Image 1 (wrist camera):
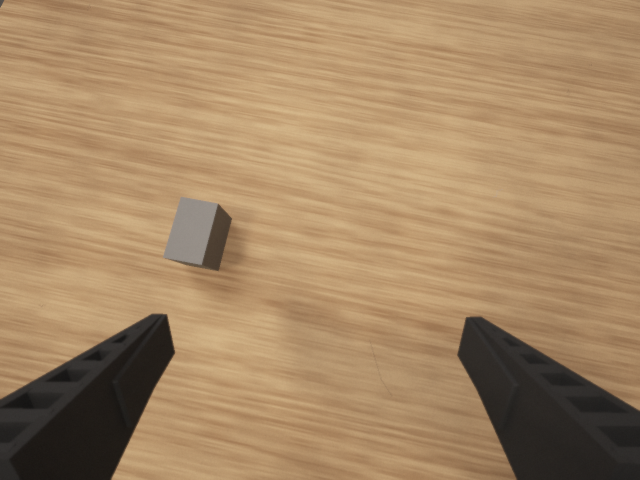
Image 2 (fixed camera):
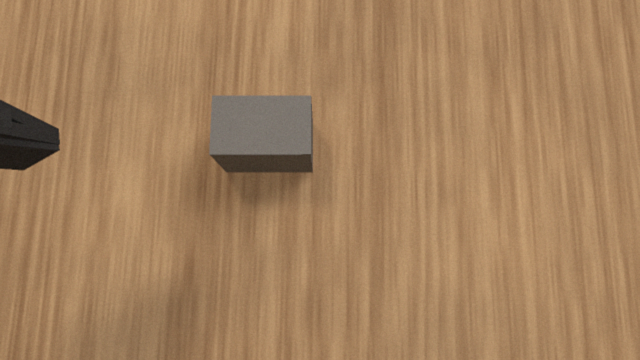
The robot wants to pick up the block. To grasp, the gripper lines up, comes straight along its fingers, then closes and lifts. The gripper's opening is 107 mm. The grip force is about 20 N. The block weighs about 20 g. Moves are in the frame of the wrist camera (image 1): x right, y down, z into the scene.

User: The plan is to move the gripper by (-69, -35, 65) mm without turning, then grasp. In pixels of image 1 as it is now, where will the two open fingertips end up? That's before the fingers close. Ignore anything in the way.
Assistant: (104, 239) and (290, 241)

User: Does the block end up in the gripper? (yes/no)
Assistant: yes

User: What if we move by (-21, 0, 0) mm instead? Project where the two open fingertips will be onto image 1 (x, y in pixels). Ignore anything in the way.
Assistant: (115, 333) and (405, 336)

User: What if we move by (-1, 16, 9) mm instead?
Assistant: (180, 367) and (449, 369)

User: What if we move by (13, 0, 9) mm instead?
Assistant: (213, 327) and (482, 329)

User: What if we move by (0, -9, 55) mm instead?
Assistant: (219, 287) and (416, 289)

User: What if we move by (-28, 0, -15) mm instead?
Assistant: (62, 347) and (394, 350)

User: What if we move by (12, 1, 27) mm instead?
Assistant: (226, 318) and (460, 320)

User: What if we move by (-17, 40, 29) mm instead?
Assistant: (163, 401) and (395, 403)

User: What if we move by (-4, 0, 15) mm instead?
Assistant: (178, 322) and (434, 325)
